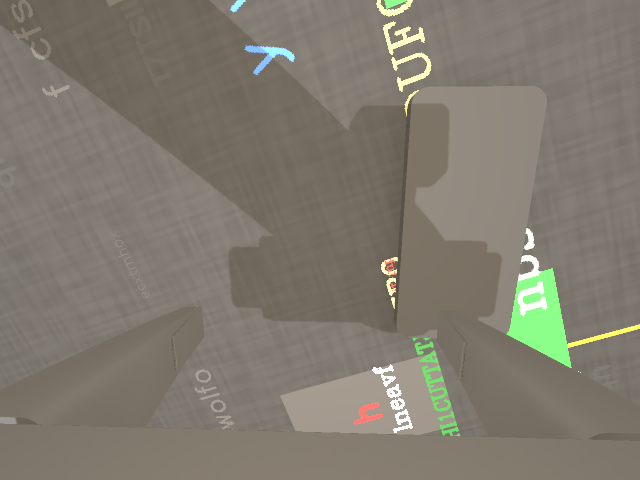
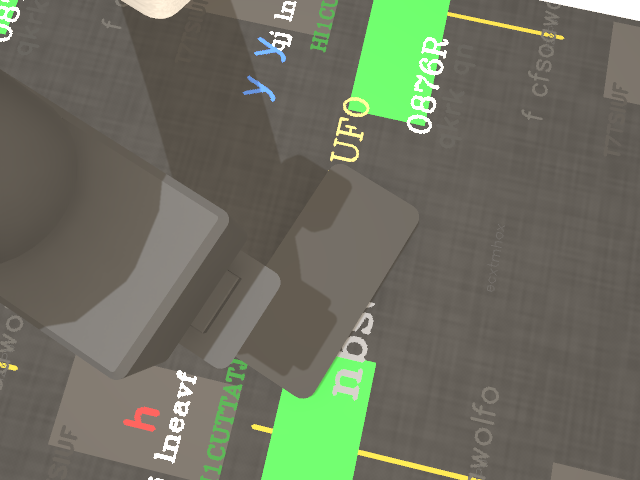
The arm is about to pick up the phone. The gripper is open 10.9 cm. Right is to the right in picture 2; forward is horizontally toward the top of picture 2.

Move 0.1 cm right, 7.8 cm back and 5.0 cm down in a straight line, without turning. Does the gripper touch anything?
No
